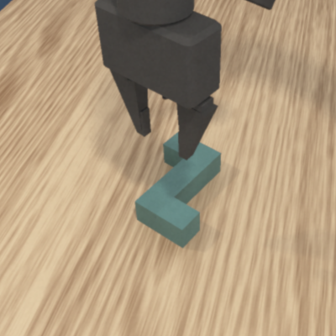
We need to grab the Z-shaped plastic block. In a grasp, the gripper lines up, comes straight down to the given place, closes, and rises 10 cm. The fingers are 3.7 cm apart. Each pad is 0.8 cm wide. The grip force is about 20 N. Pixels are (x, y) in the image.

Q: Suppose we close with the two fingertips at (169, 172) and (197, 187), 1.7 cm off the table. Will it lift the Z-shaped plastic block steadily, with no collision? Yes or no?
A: Yes
